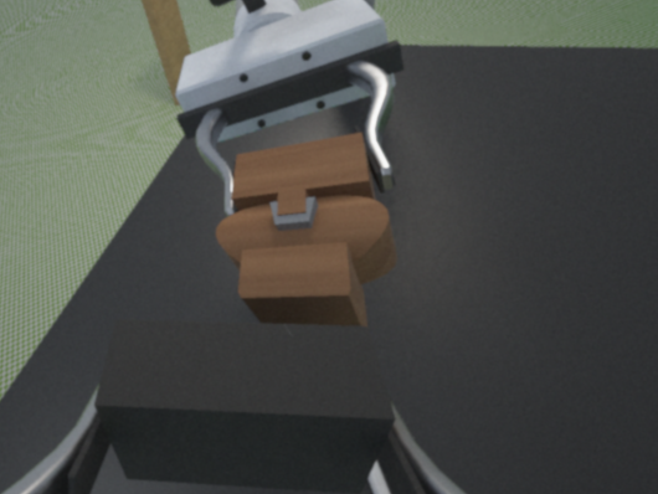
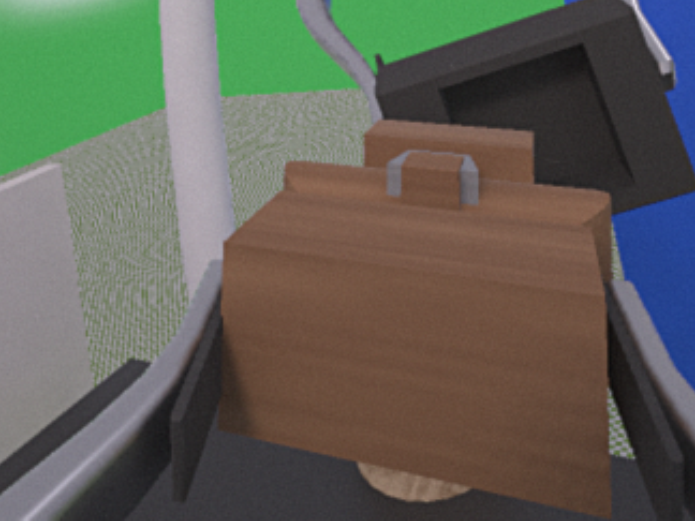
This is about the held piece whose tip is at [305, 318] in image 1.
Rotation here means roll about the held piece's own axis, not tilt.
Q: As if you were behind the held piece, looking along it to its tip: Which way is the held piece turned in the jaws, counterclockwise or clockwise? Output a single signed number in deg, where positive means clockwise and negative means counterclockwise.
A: +1
